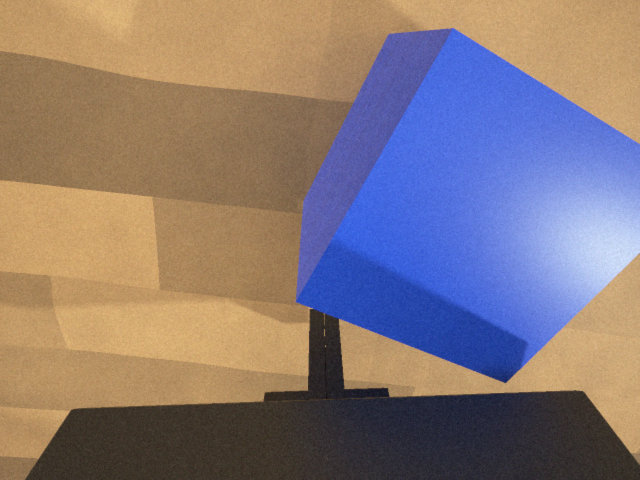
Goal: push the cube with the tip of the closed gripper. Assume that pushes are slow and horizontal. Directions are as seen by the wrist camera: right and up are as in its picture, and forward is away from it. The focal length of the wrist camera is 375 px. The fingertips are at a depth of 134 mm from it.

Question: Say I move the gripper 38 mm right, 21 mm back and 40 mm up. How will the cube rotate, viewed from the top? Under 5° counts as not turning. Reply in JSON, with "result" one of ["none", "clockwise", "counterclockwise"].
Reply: {"result": "counterclockwise"}
